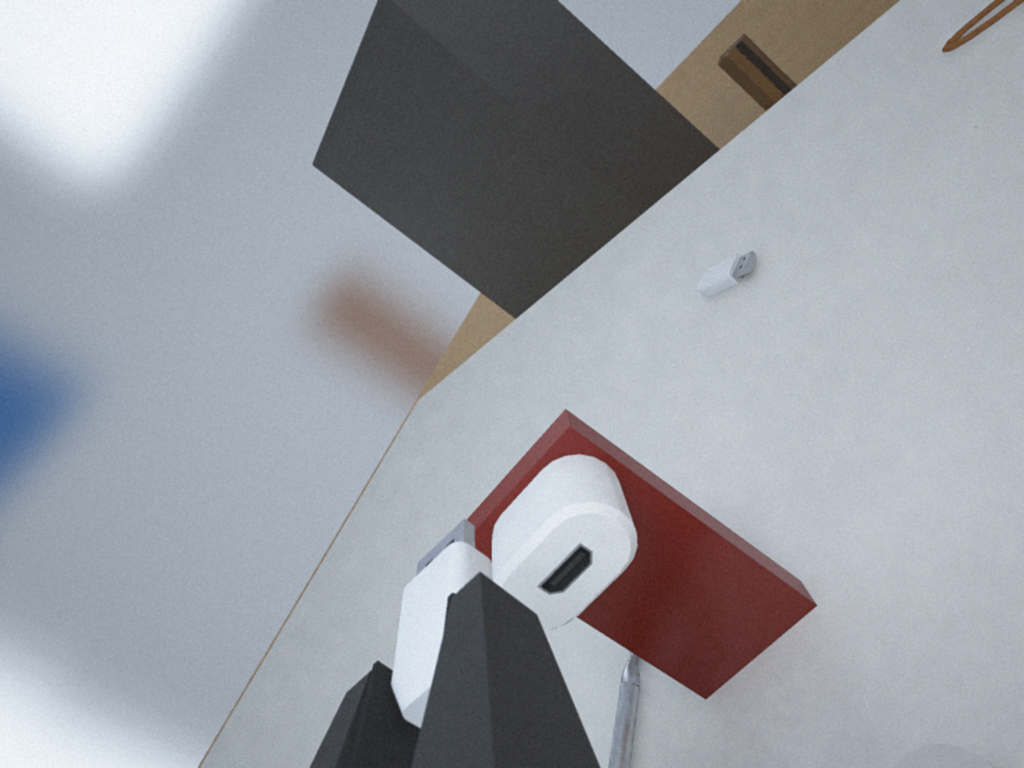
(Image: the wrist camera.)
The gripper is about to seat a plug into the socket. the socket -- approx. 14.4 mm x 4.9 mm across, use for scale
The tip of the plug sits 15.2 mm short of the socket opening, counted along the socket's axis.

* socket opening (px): [568, 571]
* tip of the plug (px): [449, 546]
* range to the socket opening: 15.5 cm
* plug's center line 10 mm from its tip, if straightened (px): [445, 579]
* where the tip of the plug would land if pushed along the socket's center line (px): [454, 503]
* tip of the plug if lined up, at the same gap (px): [575, 618]
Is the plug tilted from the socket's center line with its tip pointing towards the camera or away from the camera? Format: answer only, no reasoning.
towards
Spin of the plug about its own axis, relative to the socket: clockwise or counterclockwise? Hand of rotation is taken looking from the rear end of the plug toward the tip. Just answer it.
clockwise
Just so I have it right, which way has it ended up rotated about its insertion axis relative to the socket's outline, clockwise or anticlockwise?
Clockwise
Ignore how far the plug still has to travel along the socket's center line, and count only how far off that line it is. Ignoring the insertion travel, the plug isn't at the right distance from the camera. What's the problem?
It's too close to the camera.
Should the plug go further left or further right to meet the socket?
right
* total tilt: 3 degrees
